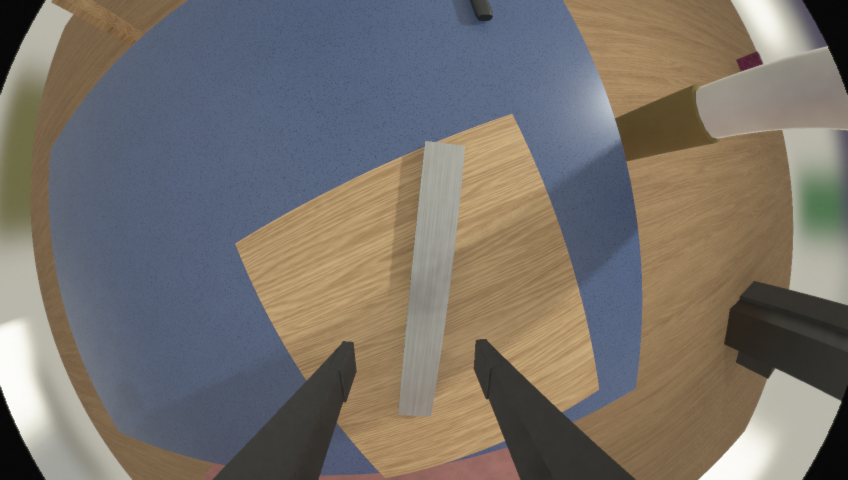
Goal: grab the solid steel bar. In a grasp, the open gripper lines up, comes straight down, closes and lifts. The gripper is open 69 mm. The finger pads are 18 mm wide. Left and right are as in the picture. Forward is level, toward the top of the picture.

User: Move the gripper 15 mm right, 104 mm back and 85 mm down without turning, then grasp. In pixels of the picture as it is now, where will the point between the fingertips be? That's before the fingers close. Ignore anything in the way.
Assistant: (430, 404)

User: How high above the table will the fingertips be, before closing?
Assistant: 4 mm

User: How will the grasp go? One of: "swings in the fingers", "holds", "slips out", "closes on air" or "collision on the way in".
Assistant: swings in the fingers

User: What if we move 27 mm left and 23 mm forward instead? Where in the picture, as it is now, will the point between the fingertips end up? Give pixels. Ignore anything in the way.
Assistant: (366, 320)

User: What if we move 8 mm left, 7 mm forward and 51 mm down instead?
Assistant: (402, 316)

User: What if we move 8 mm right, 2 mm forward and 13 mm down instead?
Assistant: (428, 344)
